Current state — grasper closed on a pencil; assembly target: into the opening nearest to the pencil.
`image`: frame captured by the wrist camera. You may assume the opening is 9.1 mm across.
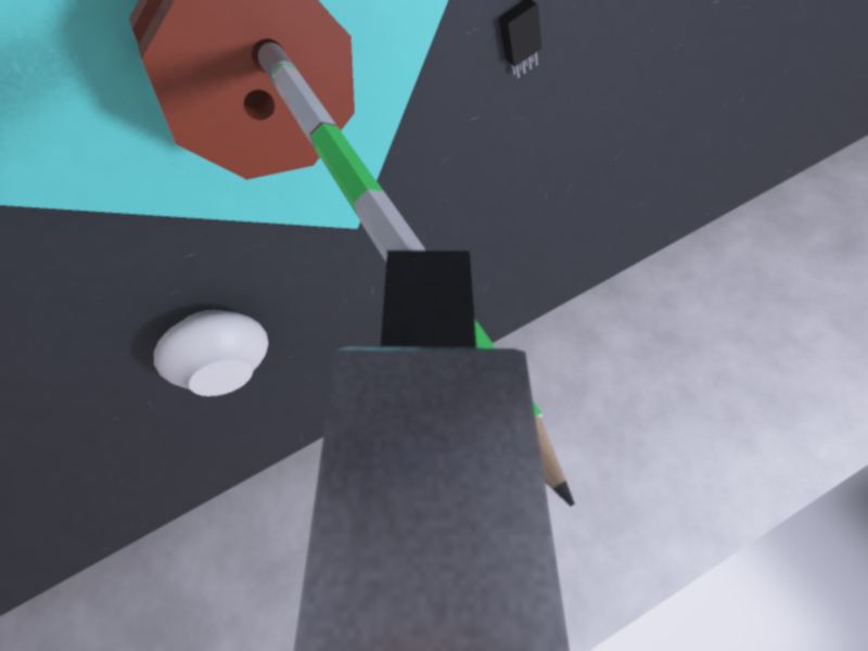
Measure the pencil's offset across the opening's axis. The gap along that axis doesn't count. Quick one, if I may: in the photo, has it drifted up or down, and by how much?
Up, 0.8 mm
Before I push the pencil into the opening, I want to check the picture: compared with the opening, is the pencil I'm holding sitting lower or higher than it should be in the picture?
higher
